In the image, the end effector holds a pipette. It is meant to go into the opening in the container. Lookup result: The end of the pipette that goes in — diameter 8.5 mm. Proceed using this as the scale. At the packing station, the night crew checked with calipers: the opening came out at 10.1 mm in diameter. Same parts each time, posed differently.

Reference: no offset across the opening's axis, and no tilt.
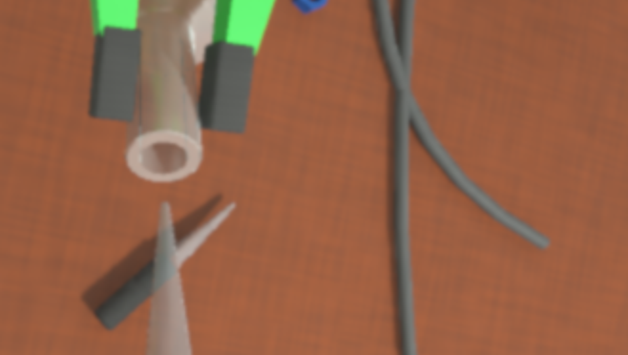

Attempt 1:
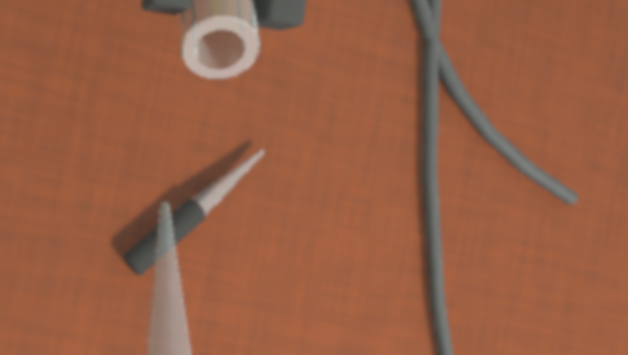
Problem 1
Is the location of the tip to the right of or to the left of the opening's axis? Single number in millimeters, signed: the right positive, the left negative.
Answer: -13
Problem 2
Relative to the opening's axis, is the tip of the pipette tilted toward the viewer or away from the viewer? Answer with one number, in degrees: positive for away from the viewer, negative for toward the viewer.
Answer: 0
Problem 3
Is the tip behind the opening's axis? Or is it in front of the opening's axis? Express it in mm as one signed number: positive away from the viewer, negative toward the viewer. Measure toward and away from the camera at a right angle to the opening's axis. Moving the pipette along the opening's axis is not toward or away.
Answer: 14
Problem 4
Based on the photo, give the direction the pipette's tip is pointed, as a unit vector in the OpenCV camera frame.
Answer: [-0.02, -0.83, 0.55]
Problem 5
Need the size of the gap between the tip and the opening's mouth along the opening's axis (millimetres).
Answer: 27
